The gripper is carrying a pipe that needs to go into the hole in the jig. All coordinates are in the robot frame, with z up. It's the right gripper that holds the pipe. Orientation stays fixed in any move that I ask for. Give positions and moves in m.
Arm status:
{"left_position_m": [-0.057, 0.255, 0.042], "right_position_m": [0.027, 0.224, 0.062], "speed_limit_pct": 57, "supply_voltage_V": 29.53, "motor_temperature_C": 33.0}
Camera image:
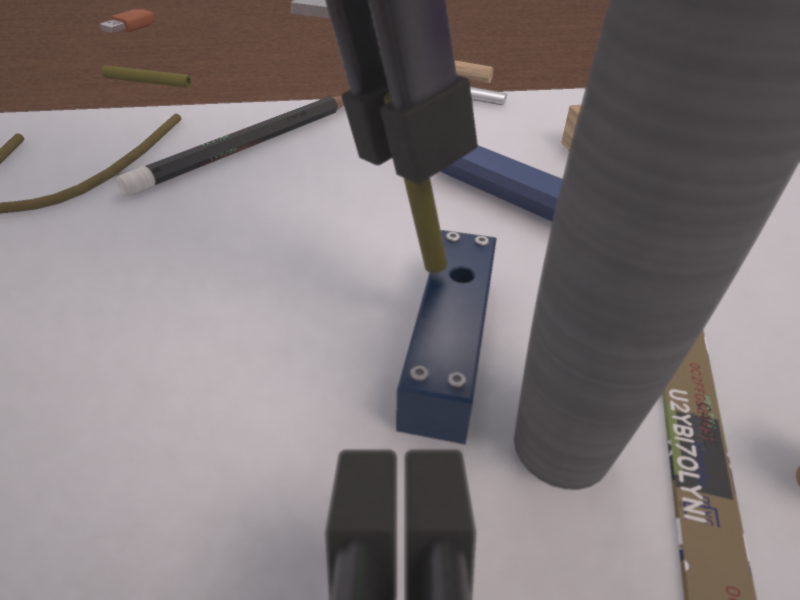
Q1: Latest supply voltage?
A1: 29.53 V
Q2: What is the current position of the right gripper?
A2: [0.027, 0.224, 0.062]
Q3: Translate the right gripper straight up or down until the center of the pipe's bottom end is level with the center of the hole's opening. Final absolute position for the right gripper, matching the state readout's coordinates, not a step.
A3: [0.027, 0.224, 0.058]
